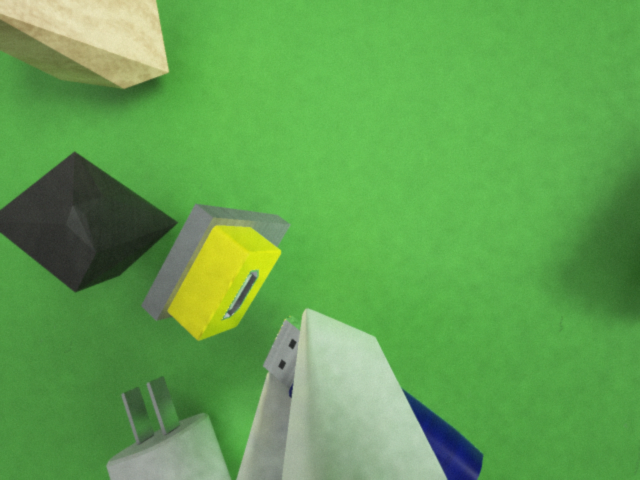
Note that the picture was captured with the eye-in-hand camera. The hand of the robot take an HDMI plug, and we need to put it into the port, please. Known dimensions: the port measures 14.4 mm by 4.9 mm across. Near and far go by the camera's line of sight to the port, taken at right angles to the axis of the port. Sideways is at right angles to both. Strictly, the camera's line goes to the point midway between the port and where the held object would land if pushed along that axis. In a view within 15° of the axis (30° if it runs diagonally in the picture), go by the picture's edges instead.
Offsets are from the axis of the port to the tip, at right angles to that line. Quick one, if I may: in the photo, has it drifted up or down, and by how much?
Down, 2.4 mm
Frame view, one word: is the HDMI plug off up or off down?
down
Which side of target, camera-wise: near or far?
Near.
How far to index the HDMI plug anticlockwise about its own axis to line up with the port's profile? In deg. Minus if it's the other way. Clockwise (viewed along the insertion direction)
-10
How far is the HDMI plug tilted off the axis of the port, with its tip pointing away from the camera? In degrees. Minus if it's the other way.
3
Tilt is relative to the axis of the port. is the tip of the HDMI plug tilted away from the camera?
yes
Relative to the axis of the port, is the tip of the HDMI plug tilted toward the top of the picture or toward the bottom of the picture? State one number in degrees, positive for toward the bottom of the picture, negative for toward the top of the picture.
2
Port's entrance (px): (242, 294)
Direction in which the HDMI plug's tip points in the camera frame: [-0.78, -0.52, 0.35]
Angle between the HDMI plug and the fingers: 58°
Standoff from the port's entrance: 15.7 mm
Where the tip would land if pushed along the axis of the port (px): (231, 298)
